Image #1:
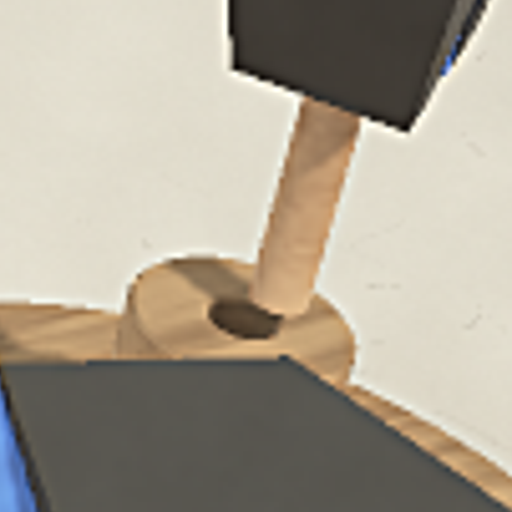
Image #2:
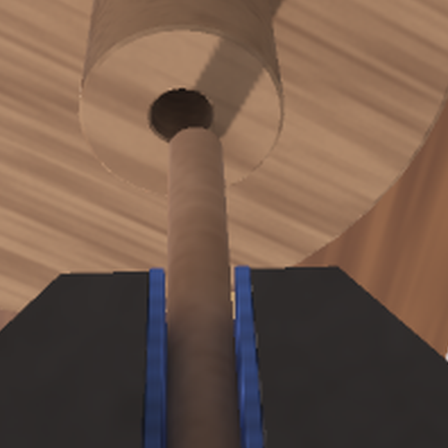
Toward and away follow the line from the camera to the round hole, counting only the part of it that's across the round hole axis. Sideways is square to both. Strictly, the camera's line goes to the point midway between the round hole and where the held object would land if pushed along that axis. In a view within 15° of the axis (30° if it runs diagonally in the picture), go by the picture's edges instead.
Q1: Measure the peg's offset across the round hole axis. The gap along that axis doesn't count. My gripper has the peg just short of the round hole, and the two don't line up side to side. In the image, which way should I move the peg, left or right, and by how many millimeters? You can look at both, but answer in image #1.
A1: Left, 2.3 mm
